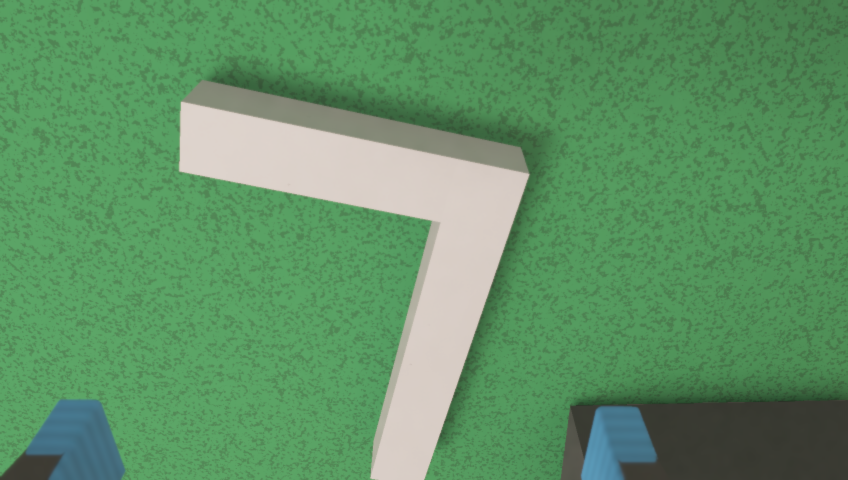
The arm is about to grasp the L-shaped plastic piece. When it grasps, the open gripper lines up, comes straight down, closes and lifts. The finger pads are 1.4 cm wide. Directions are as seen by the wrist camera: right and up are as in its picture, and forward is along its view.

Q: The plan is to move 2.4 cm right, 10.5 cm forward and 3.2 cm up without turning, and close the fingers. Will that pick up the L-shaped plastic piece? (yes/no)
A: yes

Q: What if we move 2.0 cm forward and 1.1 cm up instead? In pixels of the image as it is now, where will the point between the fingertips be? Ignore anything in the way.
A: [364, 346]

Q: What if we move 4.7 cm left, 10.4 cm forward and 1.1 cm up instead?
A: [242, 300]

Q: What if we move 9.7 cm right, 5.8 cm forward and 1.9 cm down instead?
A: [772, 443]
